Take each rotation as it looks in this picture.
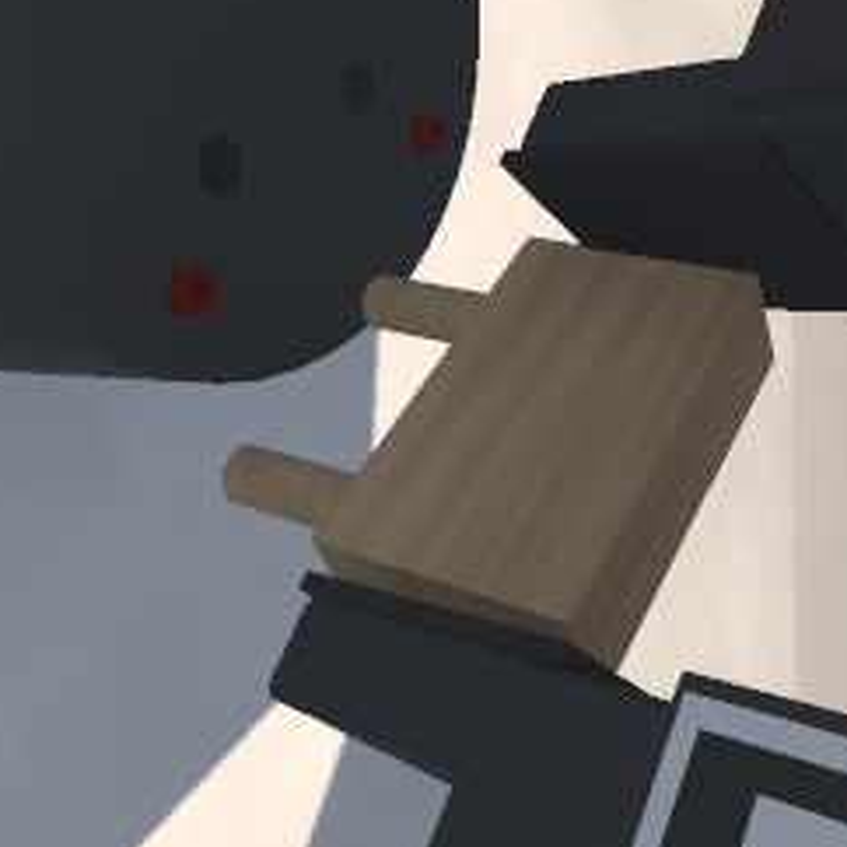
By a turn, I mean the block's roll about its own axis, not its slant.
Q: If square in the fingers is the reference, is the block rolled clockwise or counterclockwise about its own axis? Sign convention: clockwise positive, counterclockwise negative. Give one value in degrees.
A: 17
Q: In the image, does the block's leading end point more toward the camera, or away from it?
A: away
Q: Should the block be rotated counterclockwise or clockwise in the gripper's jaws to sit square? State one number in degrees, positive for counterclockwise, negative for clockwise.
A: 17
